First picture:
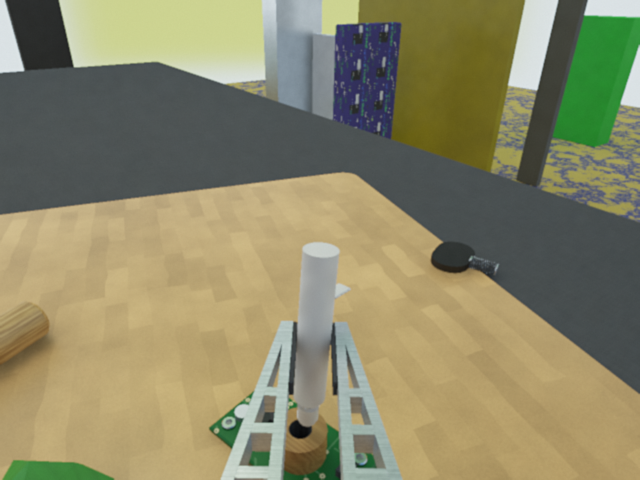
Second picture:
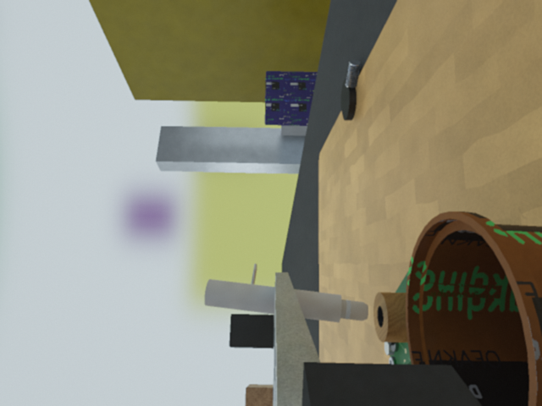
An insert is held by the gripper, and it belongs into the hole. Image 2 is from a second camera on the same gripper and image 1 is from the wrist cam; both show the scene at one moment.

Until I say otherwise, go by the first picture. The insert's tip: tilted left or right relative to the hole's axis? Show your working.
Tip at (307, 420)
50 mm back along its center line: (317, 291)
If it were straight, that would be at (307, 300)
The difference has a component of 10.3 px right
At about 3.4 px/mm, that's 10.3 / 3.4 = 3.0 mm
Its back end leans asin(3.0 / 50) = 3° that way, so its tip points left
So: left

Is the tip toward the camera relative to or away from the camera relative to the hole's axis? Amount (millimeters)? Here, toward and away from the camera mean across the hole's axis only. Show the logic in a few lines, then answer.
The first picture: tip at (307, 420), hole at (300, 428)
The second picture: tip at (367, 311), hole at (380, 316)
Let g be the gap along the axis, d the offset away from the first picture's camera, and s the offset to the right in the first picture
s ≈ 2.3 mm
In the first picture it looks 2.7 mm out along the axis: 0.63 g + 0.78 d - 0.01 s = 2.7
In the second picture it looks 4.8 mm out along the axis: 0.96 g + 0.25 d - 0.13 s = 4.8
Solving: g = 5.6 mm, d = -1.0 mm
So: toward, 1.0 mm

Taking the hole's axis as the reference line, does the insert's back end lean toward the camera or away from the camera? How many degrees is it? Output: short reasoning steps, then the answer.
If it were straight, the insert would be seen about 40° from end-on
It's seen about 46° from end-on
Its back end leans 46 - 40 = 6° away from the camera, so its tip points toward the camera
So: away, 6°

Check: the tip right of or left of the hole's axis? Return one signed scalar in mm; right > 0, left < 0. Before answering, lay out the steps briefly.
Tip at (307, 420), hole at (300, 428)
Gap along the axis ≈ 5.6 mm
Pushed straight in, it lands at (307, 431)
Its miss has a component of 6.8 px right
Scale that way ≈ 2.88 px/mm
Offset = 6.8 / 2.88 = 2.4 mm
So: 2.4
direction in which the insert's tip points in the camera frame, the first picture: [-0.06, 0.92, 0.38]
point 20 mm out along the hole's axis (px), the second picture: (329, 315)
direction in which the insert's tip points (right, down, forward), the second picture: [0.99, 0.10, -0.10]
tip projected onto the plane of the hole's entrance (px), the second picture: (381, 312)

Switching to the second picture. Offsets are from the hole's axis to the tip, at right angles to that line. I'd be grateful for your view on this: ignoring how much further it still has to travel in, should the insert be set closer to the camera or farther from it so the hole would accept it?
farther

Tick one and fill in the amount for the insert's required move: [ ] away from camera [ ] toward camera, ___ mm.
Away from camera, 2.0 mm
